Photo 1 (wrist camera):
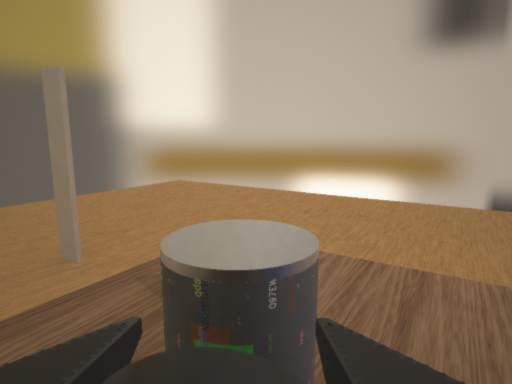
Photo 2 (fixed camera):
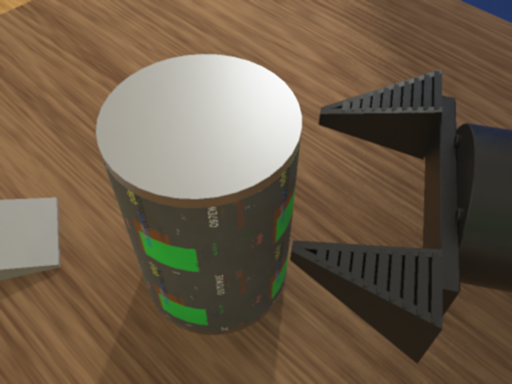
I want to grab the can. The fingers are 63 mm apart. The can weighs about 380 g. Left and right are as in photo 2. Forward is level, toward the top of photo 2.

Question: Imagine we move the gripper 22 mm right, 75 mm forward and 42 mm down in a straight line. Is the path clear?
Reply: Yes.
